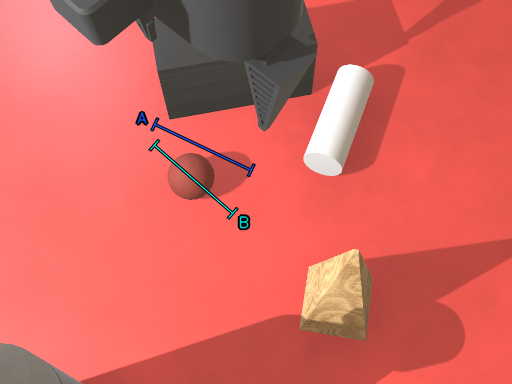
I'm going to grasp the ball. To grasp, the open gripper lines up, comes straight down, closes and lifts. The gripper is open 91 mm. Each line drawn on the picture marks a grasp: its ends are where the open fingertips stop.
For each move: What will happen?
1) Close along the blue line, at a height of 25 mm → The fingers miss it, and close on air.
